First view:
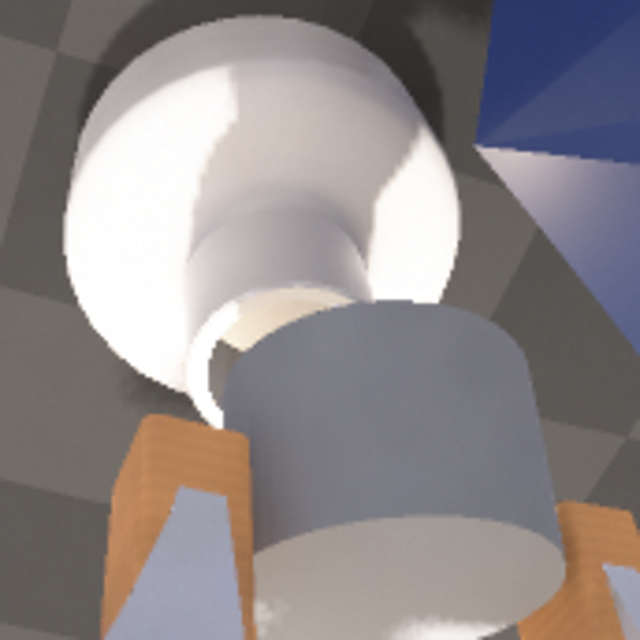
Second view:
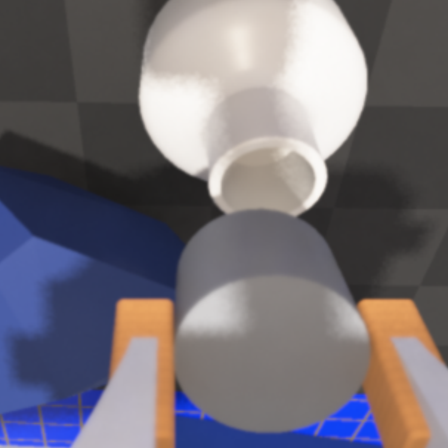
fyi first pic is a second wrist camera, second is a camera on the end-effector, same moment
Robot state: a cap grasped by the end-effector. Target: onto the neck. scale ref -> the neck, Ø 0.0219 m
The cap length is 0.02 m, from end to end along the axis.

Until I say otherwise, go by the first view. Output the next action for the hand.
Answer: Tilt the cap's tail end 8 degrees right and 16 degrees to the near side, pivoting on its leading end. Shift the cap 7.5 mm left and 5.9 mm to the far side. Then guide it straight on.

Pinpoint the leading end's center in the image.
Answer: [376, 395]

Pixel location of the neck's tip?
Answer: [291, 371]

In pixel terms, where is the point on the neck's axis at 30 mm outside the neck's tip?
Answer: [331, 581]

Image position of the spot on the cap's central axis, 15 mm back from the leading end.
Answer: [389, 543]

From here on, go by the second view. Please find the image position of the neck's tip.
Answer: [267, 184]

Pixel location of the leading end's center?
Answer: [255, 278]

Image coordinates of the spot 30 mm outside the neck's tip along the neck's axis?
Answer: [295, 326]

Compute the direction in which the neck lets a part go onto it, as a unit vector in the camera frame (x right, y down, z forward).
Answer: [0.01, -0.63, 0.78]

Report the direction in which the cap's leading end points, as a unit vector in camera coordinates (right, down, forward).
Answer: [0.05, -0.35, 0.94]

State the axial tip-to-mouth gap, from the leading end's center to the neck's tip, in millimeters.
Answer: 14.7 mm

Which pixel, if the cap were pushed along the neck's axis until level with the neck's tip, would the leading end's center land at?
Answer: [247, 218]

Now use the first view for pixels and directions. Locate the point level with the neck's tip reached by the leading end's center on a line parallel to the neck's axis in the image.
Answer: [350, 309]
